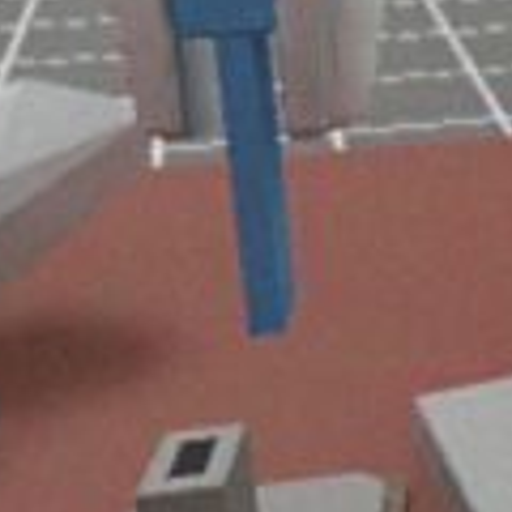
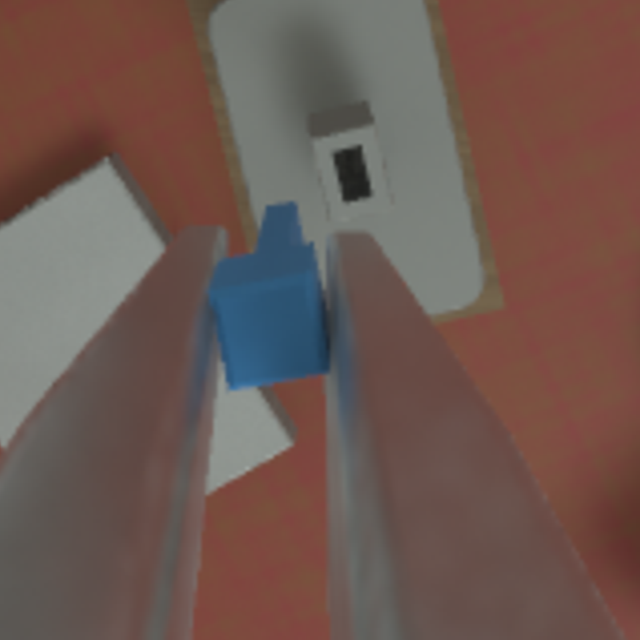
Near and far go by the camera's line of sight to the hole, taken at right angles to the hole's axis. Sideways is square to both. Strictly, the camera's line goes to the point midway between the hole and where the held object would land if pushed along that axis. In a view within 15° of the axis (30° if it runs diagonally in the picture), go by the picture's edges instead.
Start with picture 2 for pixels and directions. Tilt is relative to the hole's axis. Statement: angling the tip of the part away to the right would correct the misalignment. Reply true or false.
false

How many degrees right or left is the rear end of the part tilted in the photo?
2° left.

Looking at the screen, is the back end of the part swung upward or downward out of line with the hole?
upward

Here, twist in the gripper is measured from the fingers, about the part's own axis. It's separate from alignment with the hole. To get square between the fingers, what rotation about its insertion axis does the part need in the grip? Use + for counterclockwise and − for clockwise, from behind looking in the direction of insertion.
-14°

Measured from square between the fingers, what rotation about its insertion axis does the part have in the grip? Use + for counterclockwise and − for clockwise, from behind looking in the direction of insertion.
14°

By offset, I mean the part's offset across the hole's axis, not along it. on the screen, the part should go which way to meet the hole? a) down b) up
b

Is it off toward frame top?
No

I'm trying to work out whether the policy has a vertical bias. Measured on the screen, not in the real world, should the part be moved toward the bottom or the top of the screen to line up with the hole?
Top

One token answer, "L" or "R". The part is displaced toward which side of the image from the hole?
L

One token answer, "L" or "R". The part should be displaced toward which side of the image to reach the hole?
R

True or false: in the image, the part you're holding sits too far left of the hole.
True
